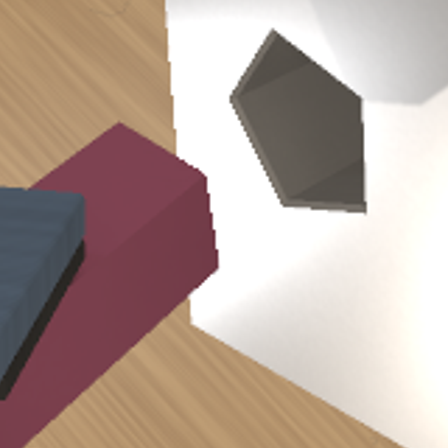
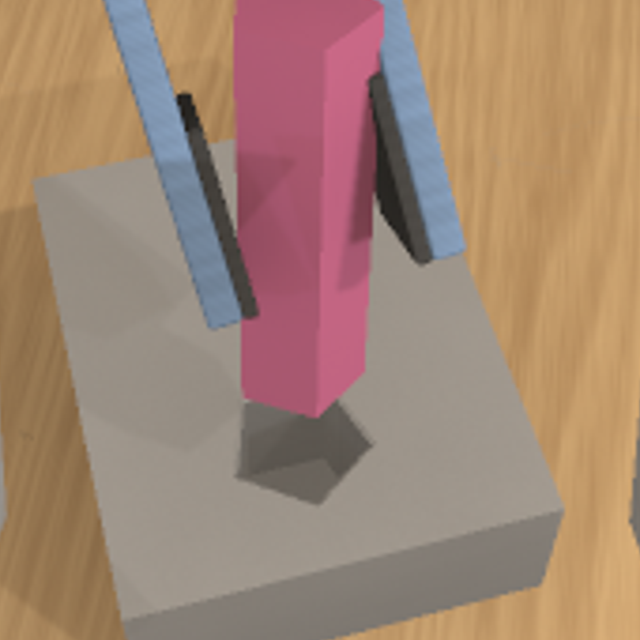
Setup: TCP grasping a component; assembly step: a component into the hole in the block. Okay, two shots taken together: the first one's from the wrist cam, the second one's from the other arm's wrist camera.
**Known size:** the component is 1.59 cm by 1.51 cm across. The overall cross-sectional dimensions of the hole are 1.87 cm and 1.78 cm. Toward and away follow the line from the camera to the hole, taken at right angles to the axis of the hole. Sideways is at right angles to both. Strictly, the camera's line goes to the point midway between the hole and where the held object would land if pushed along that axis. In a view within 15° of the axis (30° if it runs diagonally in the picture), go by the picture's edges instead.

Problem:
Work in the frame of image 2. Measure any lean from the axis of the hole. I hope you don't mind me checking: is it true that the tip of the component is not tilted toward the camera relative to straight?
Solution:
No

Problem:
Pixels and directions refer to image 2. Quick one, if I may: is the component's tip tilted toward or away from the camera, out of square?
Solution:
Toward

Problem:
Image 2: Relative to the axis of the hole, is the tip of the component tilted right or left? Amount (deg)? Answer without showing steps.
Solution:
left, 1°

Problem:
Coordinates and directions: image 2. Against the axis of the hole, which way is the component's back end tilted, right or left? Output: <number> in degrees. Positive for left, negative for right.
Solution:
-1
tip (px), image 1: (154,203)
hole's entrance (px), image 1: (300,129)
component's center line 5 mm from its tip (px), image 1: (118,232)
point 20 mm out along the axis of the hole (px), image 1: (144,210)
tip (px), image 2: (298,370)
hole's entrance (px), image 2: (298,439)
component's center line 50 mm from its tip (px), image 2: (302,42)
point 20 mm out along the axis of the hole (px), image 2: (297,362)
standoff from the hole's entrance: 18.6 mm
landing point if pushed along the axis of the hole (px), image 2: (299,441)
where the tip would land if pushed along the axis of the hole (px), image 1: (298,128)
